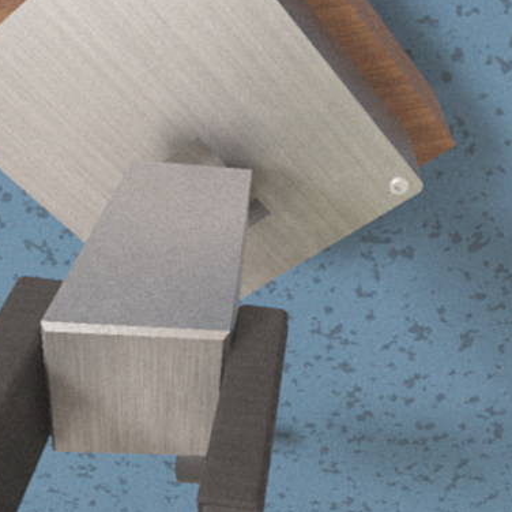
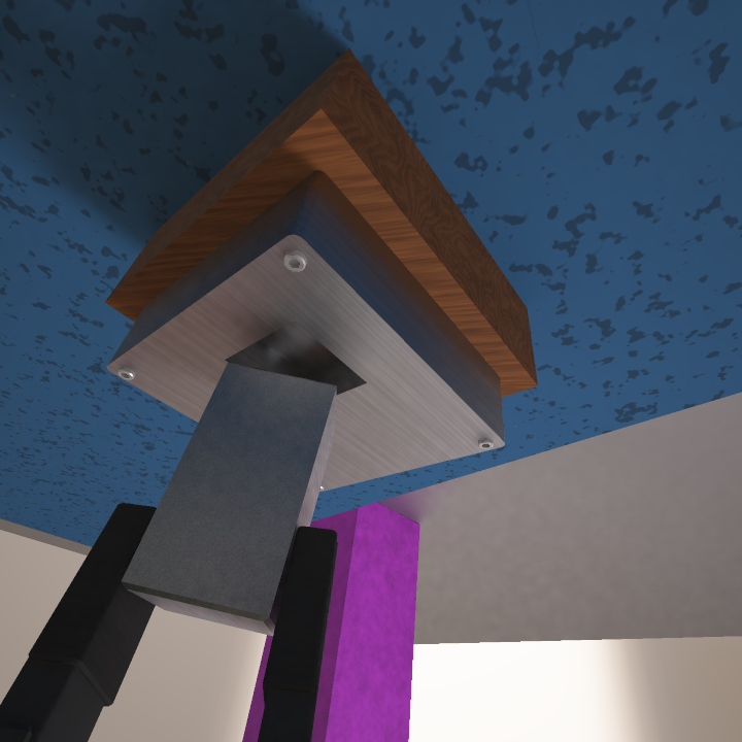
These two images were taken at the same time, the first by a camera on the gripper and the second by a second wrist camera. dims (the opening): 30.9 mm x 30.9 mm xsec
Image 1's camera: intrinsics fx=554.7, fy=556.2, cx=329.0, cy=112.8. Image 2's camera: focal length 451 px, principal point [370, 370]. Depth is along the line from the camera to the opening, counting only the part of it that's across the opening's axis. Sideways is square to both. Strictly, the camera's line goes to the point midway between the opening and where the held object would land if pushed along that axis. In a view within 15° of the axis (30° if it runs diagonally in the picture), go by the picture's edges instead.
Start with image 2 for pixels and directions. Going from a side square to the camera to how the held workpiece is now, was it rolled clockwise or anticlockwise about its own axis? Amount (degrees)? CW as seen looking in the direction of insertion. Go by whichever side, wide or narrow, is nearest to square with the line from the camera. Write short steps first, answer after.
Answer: Across its tip, its midline runs from [240, 391] to [332, 411]
Square to the camera, that would run from [240, 385] to [331, 416]
So it's rolled about 14° anticlockwise
So: Anticlockwise, 14°
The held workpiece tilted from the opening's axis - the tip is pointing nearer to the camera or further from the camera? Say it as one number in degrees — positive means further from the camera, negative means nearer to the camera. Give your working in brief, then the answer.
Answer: Tip at [286, 401]
50 mm back along its center line: [221, 579]
If it were straight, that would be at [234, 580]
The difference has a component of 3.1 px further from the camera
At about 0.99 px/mm, that's 3.1 / 0.99 = 3.1 mm
Its rear end leans asin(3.1 / 50) = 4° that way, so its tip points nearer to the camera
So: -4
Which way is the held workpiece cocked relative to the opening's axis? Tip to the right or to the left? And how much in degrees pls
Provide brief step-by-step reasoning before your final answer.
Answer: Tip at [286, 401]
50 mm back along its center line: [221, 579]
If it were straight, that would be at [234, 580]
The difference has a component of 13.1 px to the left
At about 4.44 px/mm, that's 13.1 / 4.44 = 3.0 mm
Its rear end leans asin(3.0 / 50) = 3° that way, so its tip points to the right
So: Right, 3°
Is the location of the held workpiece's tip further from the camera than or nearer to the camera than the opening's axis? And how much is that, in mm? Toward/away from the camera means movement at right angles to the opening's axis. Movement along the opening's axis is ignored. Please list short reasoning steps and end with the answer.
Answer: Image 2: tip at [286, 401], opening at [296, 371]
Image 1: tip at [191, 212], opening at [195, 203]
Let g be the gap along the axis, d the offset away from image 2's camera, and s the offset to the right in image 2
s ≈ -0.3 mm
In image 2 it looks 9.3 mm out along the axis: 0.8 g + 0.6 d = 9.3
In image 1 it looks 2.5 mm out along the axis: 0.6 g - 0.79 d + 0.07 s = 2.5
Solving: g = 8.9 mm, d = 3.6 mm
So: Further, 3.6 mm
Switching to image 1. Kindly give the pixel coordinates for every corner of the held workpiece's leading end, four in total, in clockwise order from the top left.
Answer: [136, 161], [248, 170], [240, 259], [137, 252]
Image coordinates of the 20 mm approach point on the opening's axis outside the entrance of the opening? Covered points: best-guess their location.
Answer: [176, 249]
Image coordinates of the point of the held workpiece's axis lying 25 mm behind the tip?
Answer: [172, 274]
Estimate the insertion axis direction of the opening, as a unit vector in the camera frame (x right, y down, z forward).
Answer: [0.01, -0.43, 0.90]
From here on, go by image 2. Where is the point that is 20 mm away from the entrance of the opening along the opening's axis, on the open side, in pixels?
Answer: [279, 427]
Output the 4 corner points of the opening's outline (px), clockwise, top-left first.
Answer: [224, 359], [294, 320], [367, 382], [297, 410]
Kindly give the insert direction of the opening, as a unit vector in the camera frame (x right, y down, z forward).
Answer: [0.12, -0.77, 0.63]
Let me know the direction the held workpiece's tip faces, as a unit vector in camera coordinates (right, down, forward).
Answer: [0.19, -0.79, 0.59]
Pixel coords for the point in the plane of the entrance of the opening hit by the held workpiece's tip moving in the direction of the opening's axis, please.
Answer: [293, 377]
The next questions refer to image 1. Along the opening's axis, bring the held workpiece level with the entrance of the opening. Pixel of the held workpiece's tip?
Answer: [198, 194]
